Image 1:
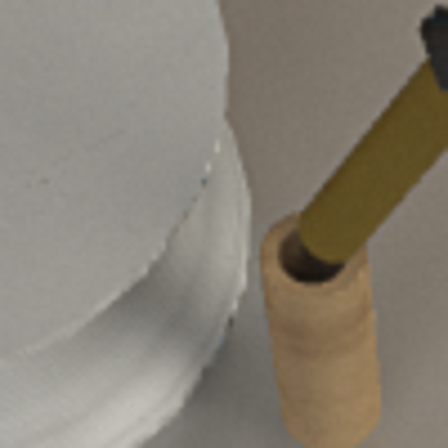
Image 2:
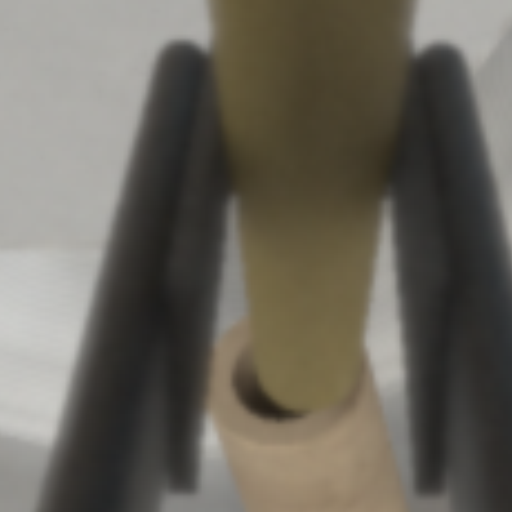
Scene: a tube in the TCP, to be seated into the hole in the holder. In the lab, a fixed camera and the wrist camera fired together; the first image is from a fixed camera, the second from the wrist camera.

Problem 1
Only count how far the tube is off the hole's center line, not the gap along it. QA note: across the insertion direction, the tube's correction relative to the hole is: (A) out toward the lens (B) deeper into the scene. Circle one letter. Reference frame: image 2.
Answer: B
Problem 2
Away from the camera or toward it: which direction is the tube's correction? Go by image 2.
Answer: Away from the camera.
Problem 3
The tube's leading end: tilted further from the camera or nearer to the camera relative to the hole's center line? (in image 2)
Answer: further
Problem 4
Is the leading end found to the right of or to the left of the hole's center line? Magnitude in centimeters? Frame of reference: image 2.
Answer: right, 0.2 cm
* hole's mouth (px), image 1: (312, 254)
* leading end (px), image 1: (330, 230)
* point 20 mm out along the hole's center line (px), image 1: (303, 173)
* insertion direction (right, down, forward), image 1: [0.03, 0.43, 0.90]
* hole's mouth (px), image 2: (285, 372)
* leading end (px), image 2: (308, 356)
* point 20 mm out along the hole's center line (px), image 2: (243, 238)
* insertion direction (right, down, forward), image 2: [0.15, 0.75, 0.65]
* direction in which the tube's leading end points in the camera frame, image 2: [-0.02, 0.46, 0.89]
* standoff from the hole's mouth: 0.4 cm
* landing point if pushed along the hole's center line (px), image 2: (315, 381)
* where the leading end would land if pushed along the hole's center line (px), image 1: (332, 246)
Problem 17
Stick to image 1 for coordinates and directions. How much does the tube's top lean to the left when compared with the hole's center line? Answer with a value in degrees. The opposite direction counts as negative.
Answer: -22
